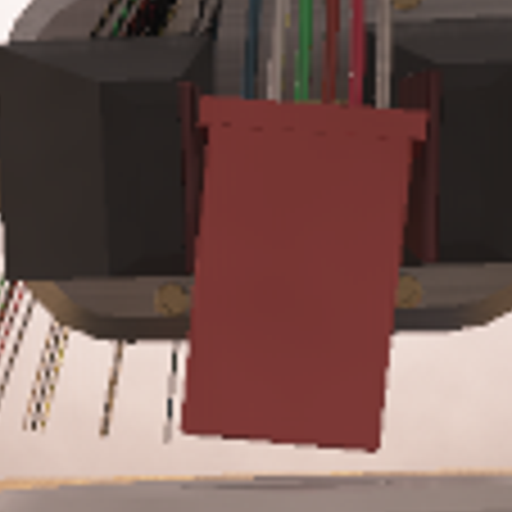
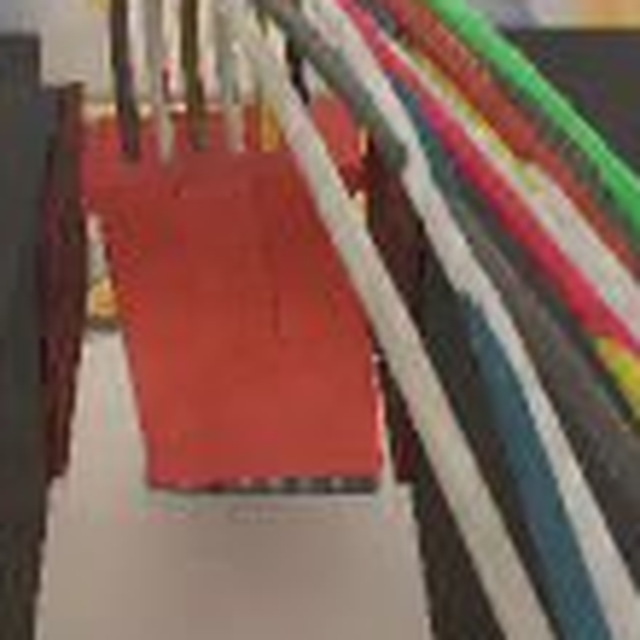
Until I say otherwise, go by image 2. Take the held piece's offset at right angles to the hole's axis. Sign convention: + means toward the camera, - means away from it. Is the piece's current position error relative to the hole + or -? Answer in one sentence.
The error is +.

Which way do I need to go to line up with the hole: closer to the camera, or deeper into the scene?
Deeper into the scene.

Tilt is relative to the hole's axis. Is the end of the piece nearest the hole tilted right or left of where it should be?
right
